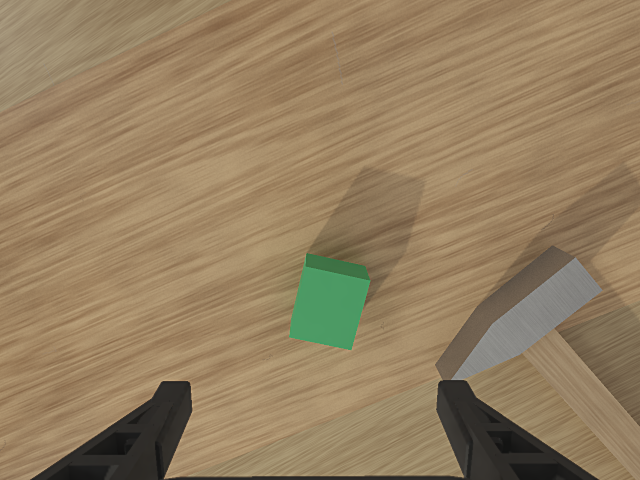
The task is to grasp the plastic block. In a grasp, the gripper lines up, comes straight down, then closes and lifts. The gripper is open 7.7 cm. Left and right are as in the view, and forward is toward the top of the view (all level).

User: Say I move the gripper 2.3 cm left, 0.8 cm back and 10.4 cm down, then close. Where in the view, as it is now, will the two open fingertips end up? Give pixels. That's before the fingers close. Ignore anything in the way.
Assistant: [198, 300] and [343, 300]

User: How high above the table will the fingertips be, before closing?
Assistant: 0.9 cm

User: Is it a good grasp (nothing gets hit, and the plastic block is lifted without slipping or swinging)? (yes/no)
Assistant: no
